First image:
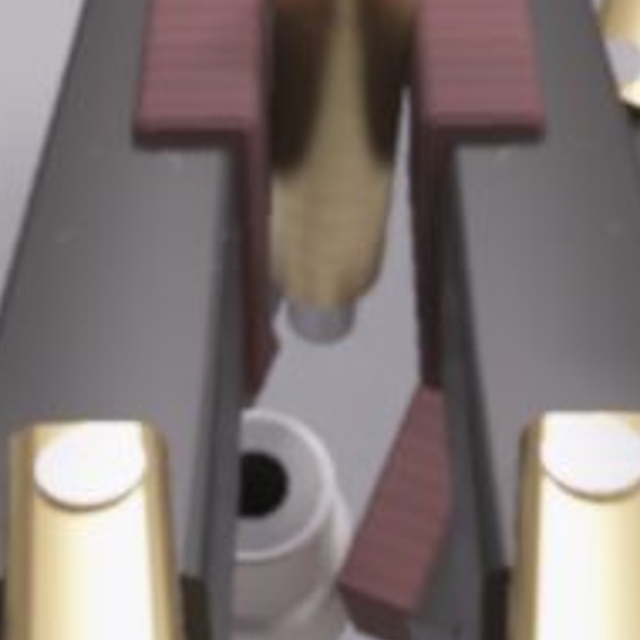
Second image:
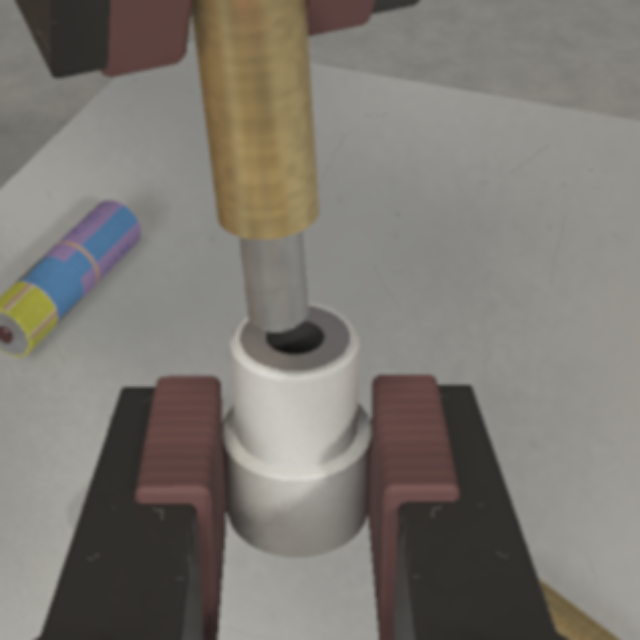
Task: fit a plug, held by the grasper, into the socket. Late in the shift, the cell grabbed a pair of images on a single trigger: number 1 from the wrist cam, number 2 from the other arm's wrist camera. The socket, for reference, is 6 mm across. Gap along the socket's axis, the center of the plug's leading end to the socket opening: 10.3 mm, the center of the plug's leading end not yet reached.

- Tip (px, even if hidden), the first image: x=321, y=317
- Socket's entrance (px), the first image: x=252, y=485
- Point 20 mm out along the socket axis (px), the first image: x=241, y=374
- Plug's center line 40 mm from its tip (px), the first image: x=341, y=49
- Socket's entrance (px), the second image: x=295, y=337
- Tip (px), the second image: x=279, y=319
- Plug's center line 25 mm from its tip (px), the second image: x=253, y=55
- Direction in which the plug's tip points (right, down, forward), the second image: [0.08, 0.78, 0.62]
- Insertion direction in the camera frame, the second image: [0.02, 0.77, 0.64]
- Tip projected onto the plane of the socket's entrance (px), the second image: x=281, y=407
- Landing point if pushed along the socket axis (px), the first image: x=323, y=375
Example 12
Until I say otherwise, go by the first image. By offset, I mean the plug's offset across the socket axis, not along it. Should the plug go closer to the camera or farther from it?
Closer
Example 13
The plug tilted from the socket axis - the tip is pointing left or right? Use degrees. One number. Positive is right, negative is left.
-2.4
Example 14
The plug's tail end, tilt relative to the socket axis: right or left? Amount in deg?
Right, 2.4°
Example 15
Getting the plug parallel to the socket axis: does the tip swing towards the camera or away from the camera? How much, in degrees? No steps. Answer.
Towards, 2.8°
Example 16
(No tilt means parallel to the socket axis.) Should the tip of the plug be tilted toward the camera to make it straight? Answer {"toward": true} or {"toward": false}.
{"toward": true}
